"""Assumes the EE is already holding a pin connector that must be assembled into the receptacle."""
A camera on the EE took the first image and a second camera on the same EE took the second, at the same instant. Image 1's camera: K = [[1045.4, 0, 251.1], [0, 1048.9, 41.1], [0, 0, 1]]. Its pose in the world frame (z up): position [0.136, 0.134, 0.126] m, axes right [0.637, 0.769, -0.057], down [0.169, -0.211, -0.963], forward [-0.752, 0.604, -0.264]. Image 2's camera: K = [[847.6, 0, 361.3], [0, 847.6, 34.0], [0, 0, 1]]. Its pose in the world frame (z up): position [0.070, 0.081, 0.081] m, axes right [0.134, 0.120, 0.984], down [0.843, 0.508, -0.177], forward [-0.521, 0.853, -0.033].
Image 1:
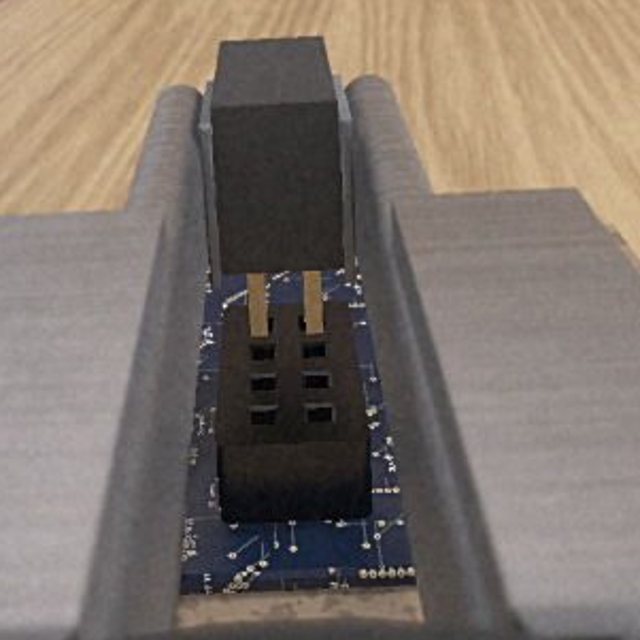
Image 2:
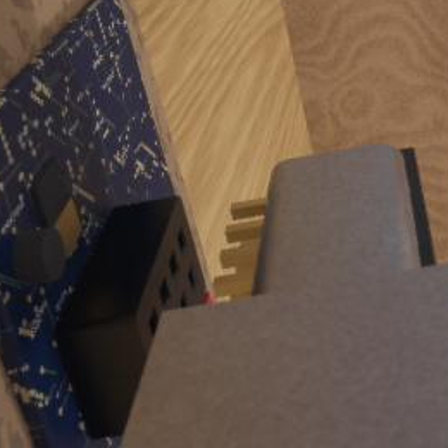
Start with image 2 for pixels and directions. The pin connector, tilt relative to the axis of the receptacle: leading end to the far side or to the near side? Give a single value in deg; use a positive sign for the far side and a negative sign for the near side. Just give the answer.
0

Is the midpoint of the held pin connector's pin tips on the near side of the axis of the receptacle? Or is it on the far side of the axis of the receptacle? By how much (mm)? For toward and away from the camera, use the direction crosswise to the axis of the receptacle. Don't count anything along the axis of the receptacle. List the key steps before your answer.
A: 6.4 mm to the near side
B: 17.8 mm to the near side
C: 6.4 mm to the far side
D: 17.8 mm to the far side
Image 2: leading end at (229, 265), receptacle at (175, 300)
Image 1: leading end at (285, 289), receptacle at (289, 365)
Let g be the gap along the axis, d the offset away from image 2's camera, and s the offset downward in image 2
s ≈ -4.2 mm
In image 2 it looks 9.9 mm out along the axis: 0.96 g + 0.28 d = 9.9
In image 1 it looks 0.0 mm across the axis (right is positive): 0.55 d + 0.84 s = 0.0
Solving: g = 8.4 mm, d = 6.4 mm
Answer: C

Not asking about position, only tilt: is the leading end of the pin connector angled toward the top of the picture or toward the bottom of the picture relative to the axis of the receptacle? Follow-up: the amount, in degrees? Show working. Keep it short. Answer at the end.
Leading end at (229, 265)
30 mm back along its center line: (394, 236)
If it were straight, that would be at (394, 237)
The difference has a component of 0.9 px toward the top of the picture
At about 5.78 px/mm, that's 0.9 / 5.78 = 0.2 mm
Its tail end leans asin(0.2 / 30) = 0° that way
Answer: 0°

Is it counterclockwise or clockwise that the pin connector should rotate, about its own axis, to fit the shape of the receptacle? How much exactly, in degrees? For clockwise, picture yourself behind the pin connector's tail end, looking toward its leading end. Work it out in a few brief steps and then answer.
Across its leading end, its midline runs from (222, 241) to (236, 290)
Matched to the receptacle, that would run from (222, 241) to (236, 290)
So it's rolled about 0°
Answer: 0°
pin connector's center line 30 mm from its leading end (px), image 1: (274, 107)
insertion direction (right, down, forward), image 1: [0.06, 0.96, 0.26]
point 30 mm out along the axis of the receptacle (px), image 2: (348, 270)
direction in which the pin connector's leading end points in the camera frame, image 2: [-0.98, 0.18, 0.03]
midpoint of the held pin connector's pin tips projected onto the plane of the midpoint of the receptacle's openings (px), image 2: (183, 273)
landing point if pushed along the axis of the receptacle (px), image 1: (287, 338)
